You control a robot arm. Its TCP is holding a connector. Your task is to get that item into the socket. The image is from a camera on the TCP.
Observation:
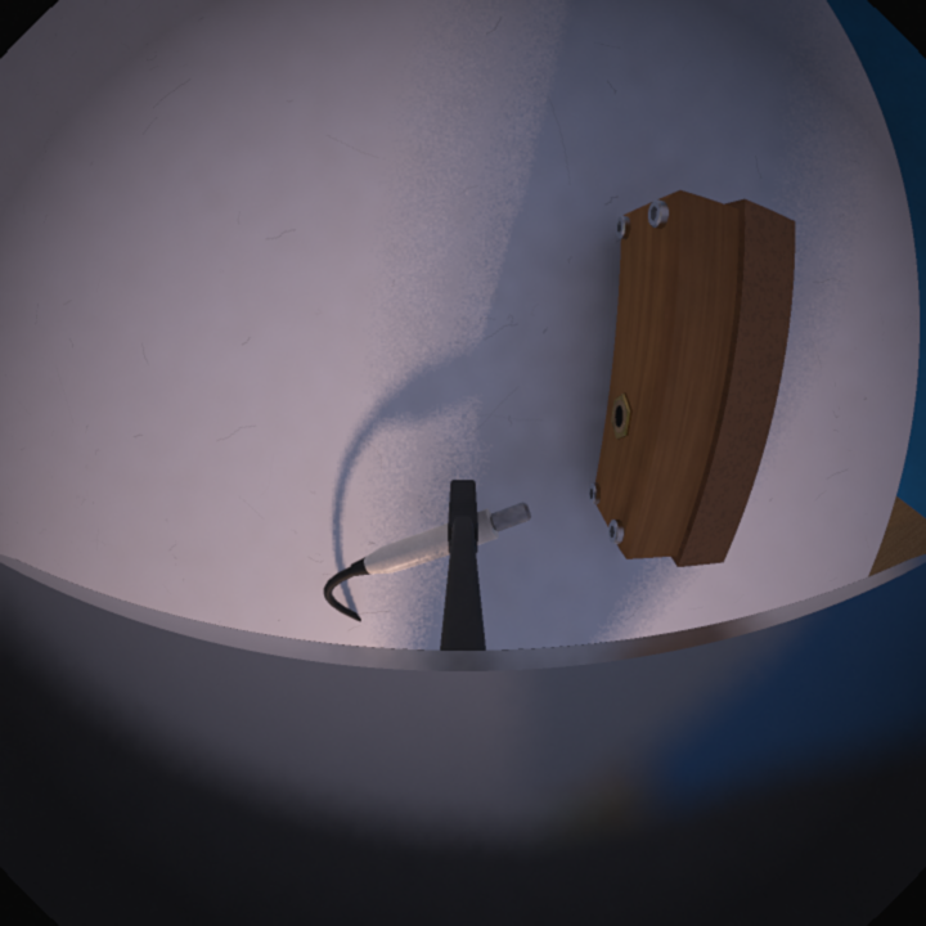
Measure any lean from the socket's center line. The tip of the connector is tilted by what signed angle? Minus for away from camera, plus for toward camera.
+11°
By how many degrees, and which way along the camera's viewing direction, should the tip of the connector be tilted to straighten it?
11° away from the camera
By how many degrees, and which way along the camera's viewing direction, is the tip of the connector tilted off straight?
11° toward the camera
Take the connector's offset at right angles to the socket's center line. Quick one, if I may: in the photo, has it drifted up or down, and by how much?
Down, 26.1 mm
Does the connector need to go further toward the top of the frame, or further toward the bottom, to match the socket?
Further toward the top
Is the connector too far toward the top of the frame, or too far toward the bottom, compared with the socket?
Too far toward the bottom
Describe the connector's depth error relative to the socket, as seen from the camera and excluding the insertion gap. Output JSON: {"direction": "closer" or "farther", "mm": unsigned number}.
{"direction": "farther", "mm": 7.7}
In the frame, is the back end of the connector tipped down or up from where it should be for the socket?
down
